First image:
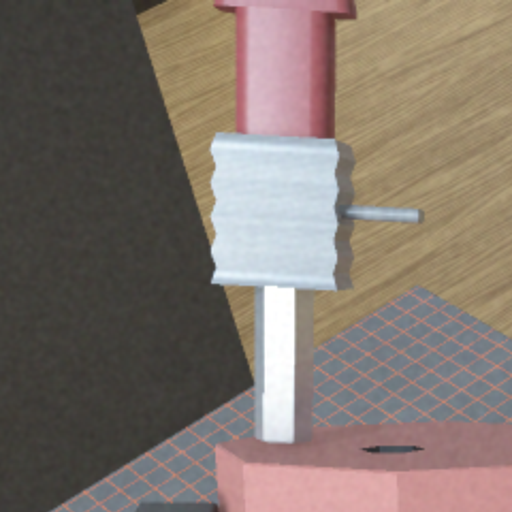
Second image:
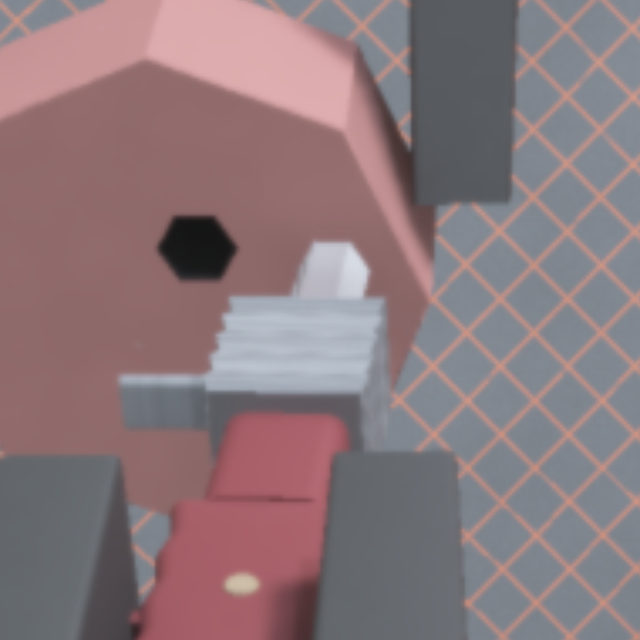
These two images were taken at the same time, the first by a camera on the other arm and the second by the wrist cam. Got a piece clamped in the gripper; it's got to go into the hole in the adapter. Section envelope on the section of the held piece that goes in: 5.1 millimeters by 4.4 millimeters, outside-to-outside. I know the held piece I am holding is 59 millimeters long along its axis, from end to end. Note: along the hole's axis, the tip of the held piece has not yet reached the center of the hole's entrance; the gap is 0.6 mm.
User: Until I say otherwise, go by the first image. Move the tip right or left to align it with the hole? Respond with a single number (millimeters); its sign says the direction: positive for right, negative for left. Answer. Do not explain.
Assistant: 9.3
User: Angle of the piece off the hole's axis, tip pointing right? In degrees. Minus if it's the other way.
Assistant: -3
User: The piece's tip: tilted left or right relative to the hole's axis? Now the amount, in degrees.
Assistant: 3 deg left
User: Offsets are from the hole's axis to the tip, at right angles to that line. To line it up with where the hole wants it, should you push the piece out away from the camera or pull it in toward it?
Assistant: Pull in
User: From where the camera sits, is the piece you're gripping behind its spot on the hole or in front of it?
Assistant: Behind
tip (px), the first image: [283, 440]
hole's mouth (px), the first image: [392, 449]
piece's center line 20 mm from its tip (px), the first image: [285, 204]
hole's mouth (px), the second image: [197, 248]
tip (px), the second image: [334, 268]
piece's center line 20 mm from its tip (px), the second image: [298, 407]
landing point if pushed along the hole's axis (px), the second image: [334, 264]
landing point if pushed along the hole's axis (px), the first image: [283, 447]
